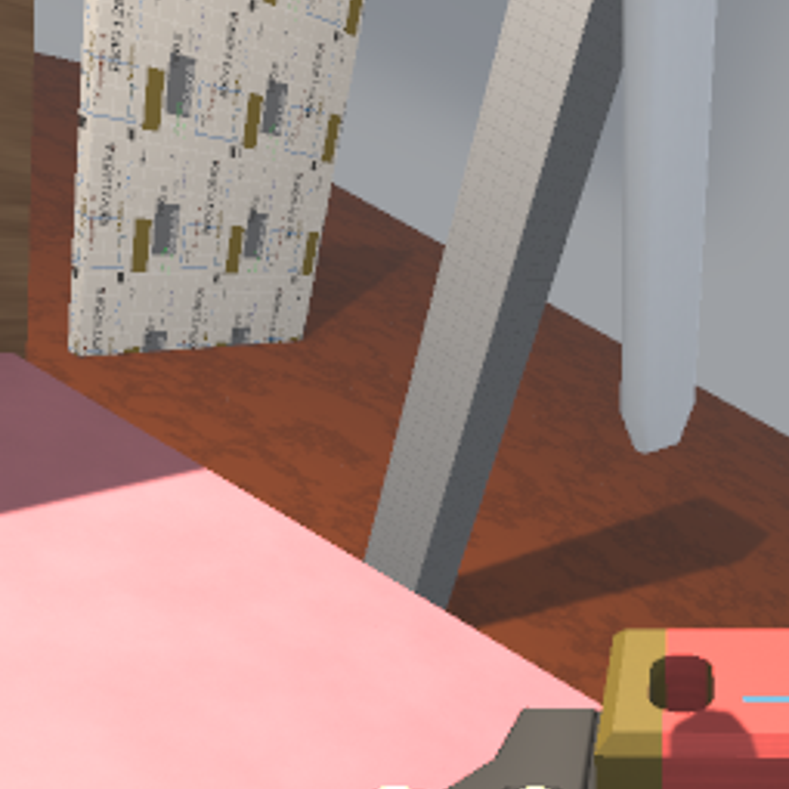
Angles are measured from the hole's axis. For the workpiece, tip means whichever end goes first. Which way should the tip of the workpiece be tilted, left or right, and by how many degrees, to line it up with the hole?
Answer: Right, 2 degrees

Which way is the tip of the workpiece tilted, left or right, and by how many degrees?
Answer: Left, 2 degrees

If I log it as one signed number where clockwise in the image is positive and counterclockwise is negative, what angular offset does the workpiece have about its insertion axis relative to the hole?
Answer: 42°

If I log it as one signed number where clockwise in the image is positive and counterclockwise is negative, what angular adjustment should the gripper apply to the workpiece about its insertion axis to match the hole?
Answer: -42°

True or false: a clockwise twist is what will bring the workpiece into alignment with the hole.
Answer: False

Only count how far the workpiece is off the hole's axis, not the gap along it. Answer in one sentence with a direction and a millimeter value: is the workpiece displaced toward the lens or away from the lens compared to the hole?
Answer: It is displaced 2.6 mm away from the lens.

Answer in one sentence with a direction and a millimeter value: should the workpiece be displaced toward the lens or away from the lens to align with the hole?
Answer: It should be displaced 2.6 mm toward the lens.

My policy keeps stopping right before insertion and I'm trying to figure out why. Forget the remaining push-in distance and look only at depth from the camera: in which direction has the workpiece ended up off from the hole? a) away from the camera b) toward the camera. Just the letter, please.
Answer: a

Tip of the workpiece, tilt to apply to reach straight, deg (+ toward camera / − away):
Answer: 3°

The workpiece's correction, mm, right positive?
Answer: 2.7 mm

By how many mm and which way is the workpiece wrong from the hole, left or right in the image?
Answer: 2.7 mm left

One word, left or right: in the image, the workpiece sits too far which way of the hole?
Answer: left
